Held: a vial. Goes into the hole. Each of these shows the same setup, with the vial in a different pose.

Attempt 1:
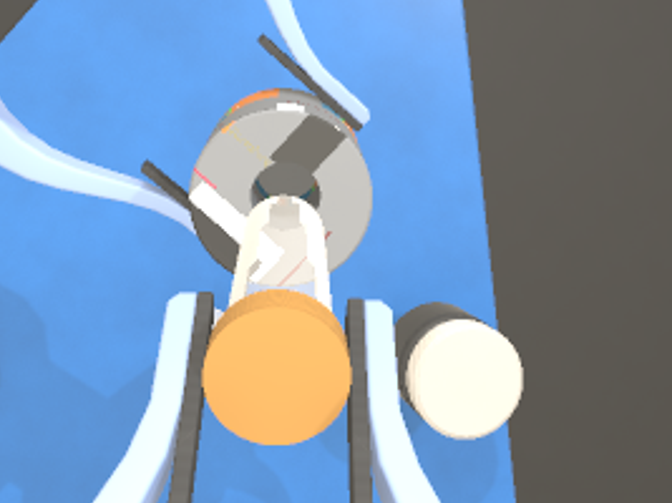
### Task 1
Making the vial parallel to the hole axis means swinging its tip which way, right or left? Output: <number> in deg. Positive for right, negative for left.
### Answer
0

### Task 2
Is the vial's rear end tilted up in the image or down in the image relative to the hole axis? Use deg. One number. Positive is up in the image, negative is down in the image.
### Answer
0

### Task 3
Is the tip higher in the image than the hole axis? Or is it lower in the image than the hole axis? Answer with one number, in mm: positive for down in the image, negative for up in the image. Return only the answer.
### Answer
0.0

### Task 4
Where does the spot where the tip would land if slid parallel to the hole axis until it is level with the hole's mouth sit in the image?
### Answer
(285, 196)

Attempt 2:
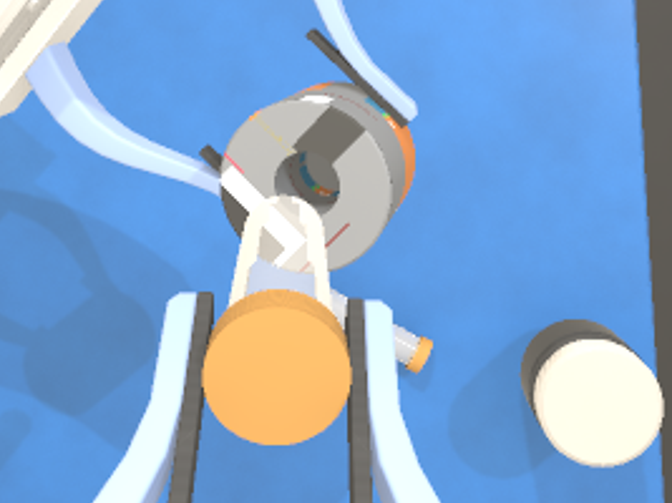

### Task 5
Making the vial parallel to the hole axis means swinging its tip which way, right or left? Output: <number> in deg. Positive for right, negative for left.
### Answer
+17

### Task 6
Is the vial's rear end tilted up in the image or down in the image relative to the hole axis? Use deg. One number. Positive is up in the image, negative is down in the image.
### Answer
0

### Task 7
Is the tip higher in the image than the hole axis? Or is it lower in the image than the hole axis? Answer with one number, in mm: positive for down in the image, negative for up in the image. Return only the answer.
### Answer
+1.3

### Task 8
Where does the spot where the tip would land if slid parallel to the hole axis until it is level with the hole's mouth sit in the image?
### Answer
(326, 191)
